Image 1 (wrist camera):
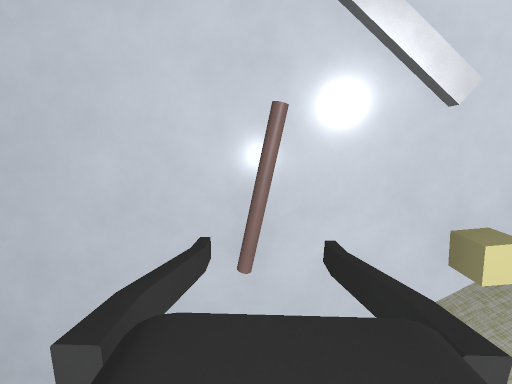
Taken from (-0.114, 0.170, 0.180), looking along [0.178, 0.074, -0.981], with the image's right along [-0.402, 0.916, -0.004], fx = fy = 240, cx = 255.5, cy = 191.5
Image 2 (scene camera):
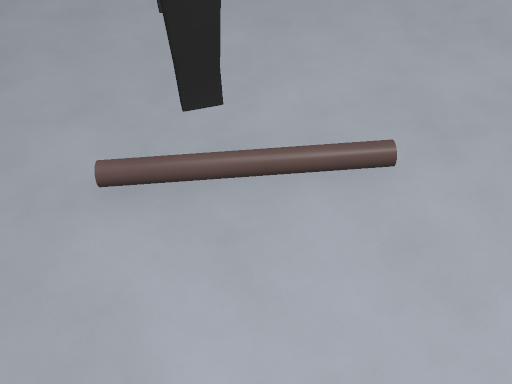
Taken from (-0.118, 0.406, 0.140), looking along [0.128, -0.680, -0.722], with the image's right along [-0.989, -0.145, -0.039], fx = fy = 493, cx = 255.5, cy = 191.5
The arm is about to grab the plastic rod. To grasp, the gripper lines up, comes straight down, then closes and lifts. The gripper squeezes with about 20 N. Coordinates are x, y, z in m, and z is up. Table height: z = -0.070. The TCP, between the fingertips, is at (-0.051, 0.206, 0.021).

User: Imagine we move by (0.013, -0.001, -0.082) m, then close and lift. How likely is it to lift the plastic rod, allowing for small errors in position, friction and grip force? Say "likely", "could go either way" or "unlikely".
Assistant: could go either way

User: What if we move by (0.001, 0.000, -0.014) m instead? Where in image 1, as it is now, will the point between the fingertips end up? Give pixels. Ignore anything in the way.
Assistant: (265, 243)

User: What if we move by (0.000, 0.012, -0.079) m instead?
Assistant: (275, 221)

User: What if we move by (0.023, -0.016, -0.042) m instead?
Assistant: (238, 244)

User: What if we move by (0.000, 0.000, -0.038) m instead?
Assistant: (265, 230)
